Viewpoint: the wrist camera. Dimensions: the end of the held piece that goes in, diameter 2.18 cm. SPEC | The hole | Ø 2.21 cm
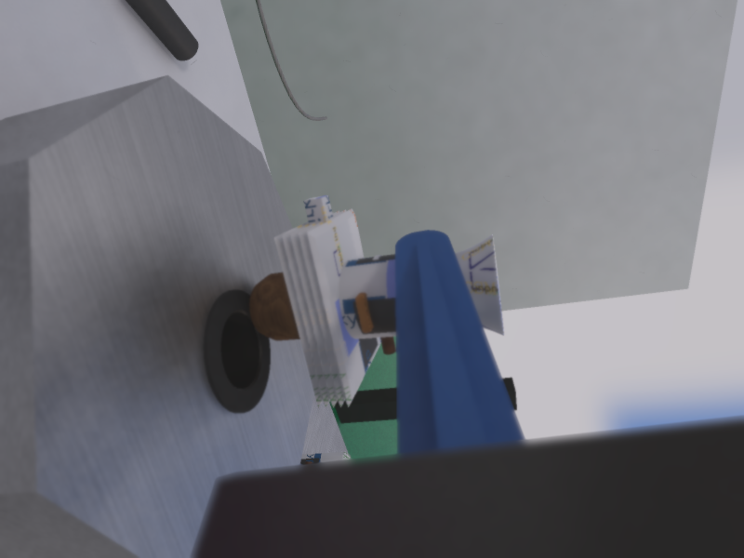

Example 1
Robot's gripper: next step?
Swing the held piece's tail end 6° away from the viewer, pivoting on its tip. Shift the held piece 11.8 mm toward the bottom of the picture and 14.4 mm toward the viewer. Then push it straight in.

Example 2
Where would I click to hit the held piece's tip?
(264,308)

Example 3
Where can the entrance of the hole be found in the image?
(243,349)

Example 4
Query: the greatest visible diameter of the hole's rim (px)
77

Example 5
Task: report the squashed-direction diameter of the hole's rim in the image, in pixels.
39

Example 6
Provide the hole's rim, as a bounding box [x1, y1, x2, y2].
[222, 311, 261, 388]

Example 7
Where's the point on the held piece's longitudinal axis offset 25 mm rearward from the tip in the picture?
(335,301)

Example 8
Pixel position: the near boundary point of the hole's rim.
(222,354)

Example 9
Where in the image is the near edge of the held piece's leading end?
(249,308)

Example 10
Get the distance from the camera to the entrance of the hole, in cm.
13.0 cm

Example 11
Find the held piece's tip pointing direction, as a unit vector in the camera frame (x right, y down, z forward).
[-0.95, 0.11, 0.29]

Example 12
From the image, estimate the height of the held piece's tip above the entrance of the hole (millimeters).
1.0

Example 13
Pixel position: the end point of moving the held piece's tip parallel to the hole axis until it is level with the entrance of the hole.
(261,308)

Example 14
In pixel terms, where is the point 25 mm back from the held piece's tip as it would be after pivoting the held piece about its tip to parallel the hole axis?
(338,298)

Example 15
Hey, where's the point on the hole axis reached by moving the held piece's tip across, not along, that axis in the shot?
(246,349)
